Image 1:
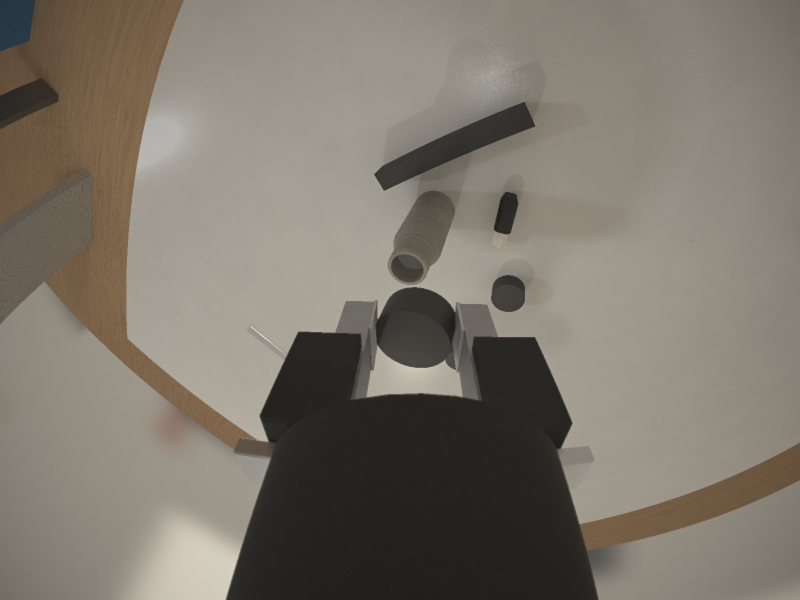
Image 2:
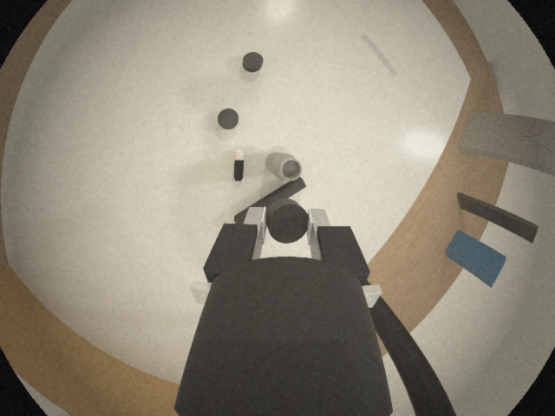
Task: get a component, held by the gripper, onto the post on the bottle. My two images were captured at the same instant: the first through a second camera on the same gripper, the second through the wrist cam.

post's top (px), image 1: [407, 268]
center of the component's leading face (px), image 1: [420, 316]
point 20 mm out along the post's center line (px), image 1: [398, 286]
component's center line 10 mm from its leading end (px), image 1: [414, 331]
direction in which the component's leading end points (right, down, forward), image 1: [0.27, -0.61, 0.74]
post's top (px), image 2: [291, 169]
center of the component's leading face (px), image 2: [284, 217]
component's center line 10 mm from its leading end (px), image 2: [287, 221]
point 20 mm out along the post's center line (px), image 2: [296, 171]
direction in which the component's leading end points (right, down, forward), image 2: [-0.19, -0.32, 0.93]
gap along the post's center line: 75.8 mm
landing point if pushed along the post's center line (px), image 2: [269, 194]
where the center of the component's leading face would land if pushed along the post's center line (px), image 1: [448, 235]
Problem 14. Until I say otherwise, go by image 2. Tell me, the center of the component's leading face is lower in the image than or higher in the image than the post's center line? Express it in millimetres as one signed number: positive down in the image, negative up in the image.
29.4
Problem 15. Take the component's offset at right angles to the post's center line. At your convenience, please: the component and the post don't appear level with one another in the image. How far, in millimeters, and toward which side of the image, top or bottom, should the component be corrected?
Toward the top, 29.4 mm
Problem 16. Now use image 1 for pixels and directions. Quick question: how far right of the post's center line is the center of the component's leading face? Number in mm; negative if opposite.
16.2
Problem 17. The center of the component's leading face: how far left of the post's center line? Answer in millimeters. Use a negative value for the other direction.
-16.2
